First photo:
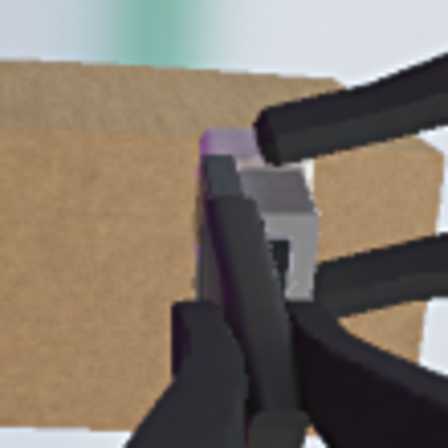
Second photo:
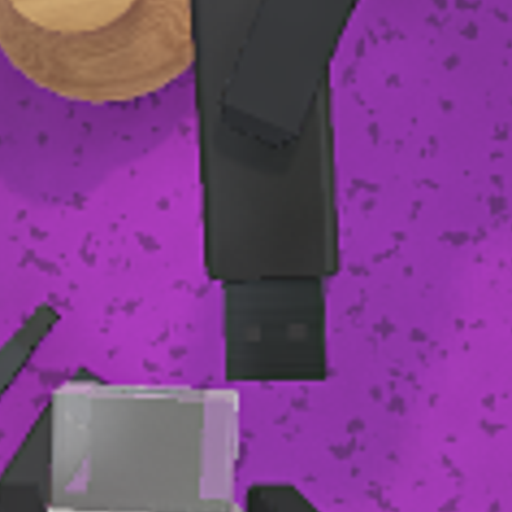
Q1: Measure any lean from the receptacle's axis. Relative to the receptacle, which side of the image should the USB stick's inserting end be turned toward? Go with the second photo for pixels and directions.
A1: Left
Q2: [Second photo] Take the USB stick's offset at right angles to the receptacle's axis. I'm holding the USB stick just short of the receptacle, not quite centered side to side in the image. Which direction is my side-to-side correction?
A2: Leftward.
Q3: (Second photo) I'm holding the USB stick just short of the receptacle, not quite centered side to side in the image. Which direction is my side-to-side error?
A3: Rightward.
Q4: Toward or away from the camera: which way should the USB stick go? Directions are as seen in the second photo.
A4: Toward the camera
